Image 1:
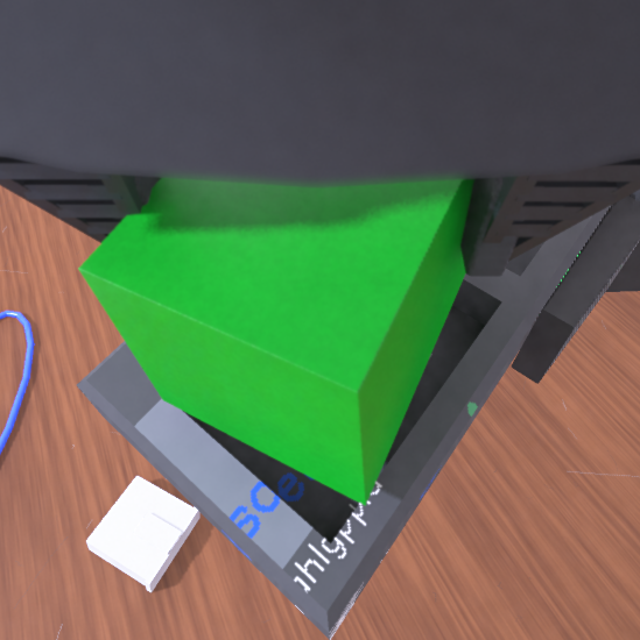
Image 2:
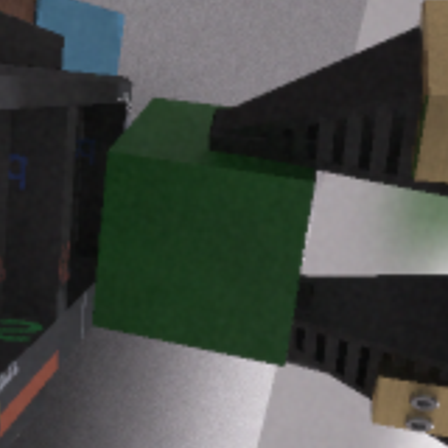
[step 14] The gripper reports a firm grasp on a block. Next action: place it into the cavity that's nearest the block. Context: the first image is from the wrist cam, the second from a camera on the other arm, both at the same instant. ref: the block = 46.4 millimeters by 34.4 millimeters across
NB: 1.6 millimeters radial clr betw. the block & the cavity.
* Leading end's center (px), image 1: (328, 323)
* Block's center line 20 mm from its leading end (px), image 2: (224, 217)
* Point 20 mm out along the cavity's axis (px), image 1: (332, 278)
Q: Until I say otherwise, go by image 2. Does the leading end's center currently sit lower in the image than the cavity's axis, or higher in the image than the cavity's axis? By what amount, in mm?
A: Lower, 1 mm
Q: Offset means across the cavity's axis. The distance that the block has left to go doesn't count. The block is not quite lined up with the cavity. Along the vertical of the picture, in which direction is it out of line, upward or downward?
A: Downward
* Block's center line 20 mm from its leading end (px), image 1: (318, 248)
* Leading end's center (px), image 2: (125, 201)
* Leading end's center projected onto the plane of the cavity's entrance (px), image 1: (328, 338)
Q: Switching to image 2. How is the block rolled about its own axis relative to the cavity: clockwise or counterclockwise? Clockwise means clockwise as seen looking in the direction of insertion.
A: Counterclockwise
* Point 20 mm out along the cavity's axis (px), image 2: (198, 202)
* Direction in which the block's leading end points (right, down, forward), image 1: [0.10, 0.66, 0.75]
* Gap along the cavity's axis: 5 mm
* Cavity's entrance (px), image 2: (99, 194)
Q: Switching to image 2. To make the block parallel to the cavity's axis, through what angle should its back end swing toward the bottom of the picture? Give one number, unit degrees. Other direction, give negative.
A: -4
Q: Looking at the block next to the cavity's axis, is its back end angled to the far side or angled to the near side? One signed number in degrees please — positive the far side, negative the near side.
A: 0
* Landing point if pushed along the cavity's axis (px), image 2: (99, 198)
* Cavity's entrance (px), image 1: (333, 341)
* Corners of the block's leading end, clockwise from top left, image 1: (303, 200), (473, 255), (365, 506), (163, 400)
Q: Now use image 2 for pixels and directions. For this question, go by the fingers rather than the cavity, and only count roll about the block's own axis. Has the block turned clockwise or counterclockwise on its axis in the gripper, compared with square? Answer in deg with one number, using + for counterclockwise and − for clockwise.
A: -27
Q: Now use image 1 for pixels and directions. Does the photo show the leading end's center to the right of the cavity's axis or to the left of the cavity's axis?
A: Left
